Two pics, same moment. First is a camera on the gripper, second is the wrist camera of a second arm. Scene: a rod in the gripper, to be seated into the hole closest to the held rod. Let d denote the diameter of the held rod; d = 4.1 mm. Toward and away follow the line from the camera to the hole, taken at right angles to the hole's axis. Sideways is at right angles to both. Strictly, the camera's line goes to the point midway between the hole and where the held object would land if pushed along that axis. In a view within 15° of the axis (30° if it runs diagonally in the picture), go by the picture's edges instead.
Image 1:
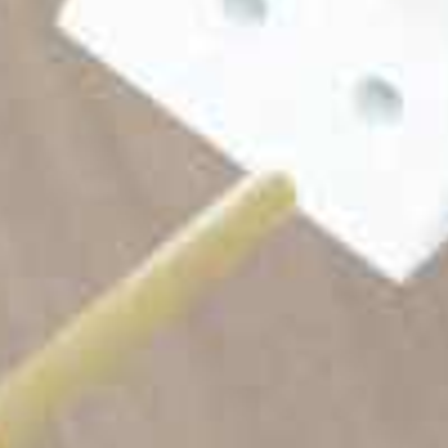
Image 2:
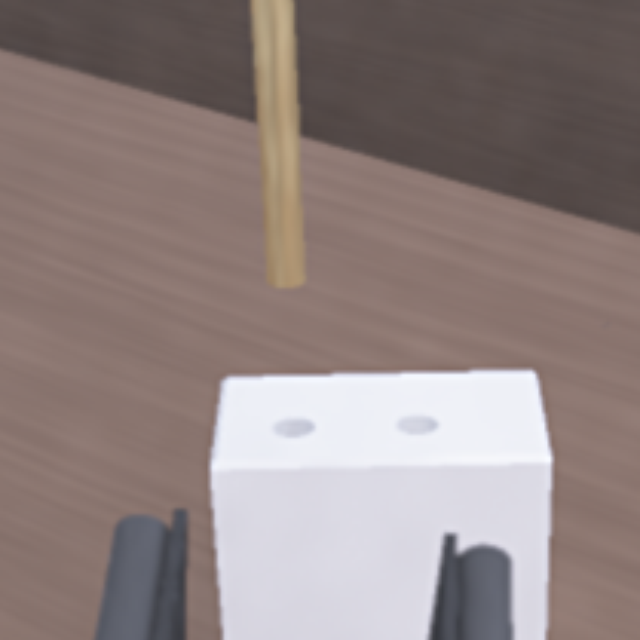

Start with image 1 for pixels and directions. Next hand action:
It's lined up and straight, so push it straight in.
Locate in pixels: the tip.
(275,189)
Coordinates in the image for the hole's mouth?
(378,103)
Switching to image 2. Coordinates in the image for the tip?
(286,280)
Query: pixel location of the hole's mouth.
(293,427)
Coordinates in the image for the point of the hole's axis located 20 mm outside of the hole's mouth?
(285,256)
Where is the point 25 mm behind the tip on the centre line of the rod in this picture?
(274,41)
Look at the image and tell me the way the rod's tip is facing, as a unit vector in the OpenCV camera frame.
[0.02, 0.83, 0.55]
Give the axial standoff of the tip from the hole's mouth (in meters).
0.017 m
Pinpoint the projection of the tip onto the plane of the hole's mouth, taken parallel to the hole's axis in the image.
(293,427)
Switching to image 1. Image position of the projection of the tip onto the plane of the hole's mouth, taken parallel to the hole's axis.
(378,103)
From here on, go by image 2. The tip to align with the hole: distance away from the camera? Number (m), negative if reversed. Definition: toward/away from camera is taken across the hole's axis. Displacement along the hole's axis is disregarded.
0.000
